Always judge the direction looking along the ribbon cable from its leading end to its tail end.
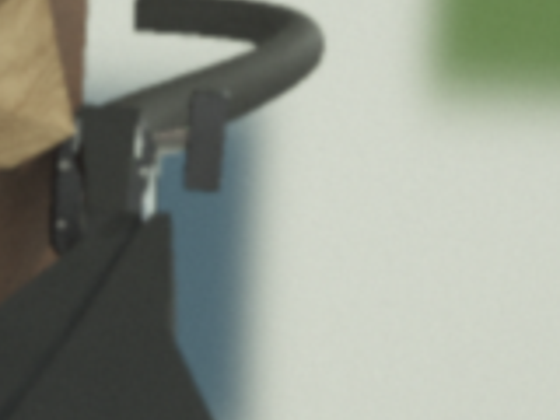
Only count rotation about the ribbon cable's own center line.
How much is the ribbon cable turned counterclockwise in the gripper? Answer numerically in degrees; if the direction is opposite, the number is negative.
4
